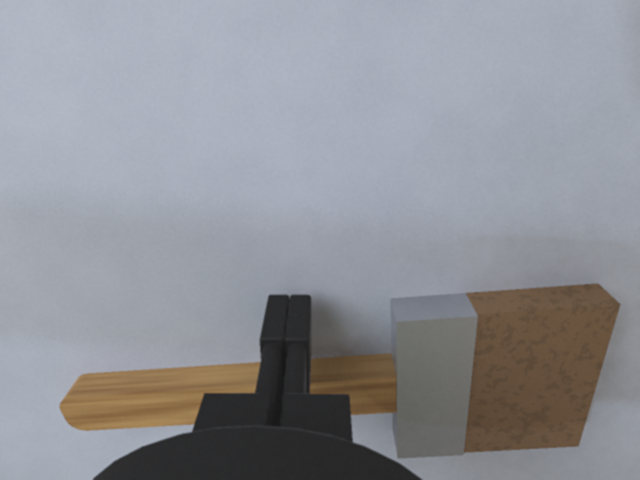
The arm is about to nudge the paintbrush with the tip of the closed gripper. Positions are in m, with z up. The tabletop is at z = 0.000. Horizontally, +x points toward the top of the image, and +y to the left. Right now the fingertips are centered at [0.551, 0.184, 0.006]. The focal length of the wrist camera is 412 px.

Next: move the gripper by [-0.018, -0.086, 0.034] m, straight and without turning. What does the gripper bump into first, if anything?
Nothing

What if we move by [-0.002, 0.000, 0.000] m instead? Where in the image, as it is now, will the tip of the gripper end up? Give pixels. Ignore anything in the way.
[290, 330]

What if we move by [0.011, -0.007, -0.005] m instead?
[310, 291]

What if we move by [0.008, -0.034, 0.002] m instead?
[391, 309]
